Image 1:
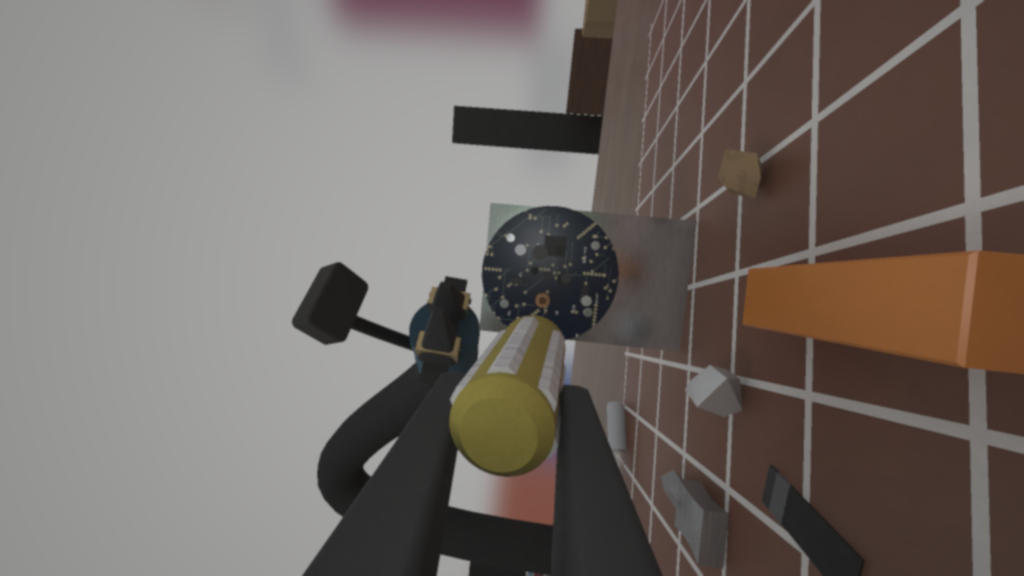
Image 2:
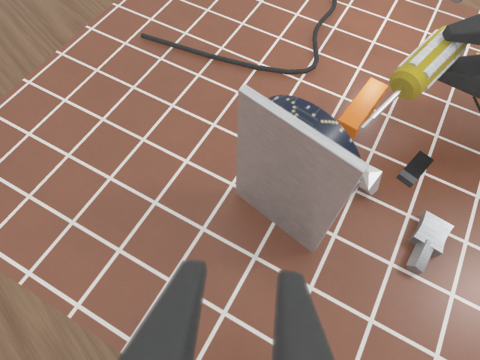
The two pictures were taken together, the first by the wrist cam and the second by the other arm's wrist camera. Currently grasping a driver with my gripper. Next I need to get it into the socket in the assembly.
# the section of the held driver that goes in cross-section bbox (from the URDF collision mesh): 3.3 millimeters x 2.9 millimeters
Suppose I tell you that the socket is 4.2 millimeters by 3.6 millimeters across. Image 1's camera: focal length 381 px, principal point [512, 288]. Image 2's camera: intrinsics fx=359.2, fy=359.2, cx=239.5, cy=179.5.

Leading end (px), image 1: [545, 316]
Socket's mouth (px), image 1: [542, 300]
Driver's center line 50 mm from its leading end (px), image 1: [530, 353]
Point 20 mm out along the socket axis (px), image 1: [542, 305]
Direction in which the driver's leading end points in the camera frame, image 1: [0.17, -0.15, 0.97]
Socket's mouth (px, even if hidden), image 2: [330, 153]
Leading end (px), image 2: [361, 129]
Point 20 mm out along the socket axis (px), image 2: [350, 131]
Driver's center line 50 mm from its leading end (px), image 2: [411, 79]
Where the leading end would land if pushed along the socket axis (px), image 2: [335, 158]
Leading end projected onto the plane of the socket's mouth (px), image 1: [544, 308]

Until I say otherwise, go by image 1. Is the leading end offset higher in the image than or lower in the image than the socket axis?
Lower

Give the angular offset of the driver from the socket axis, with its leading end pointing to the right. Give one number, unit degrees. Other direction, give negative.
6

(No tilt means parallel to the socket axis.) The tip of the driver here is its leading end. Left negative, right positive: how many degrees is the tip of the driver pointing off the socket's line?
6°

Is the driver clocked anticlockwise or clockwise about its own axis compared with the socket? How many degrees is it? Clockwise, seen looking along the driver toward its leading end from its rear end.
Can't tell exactly from this view: somewhere between 7 deg clockwise and 29 deg anticlockwise. I'd look again from closer, or from another side.

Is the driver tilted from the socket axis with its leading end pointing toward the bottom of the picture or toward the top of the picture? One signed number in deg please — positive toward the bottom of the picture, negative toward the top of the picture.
-4
